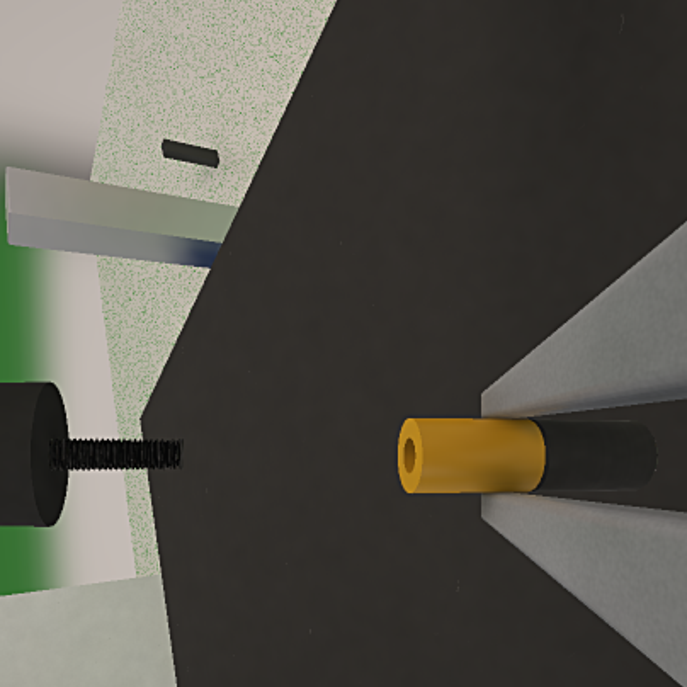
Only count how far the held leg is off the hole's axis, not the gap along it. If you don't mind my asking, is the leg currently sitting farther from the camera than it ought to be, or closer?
farther
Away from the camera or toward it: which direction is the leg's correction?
Toward the camera.
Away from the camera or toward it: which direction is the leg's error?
Away from the camera.
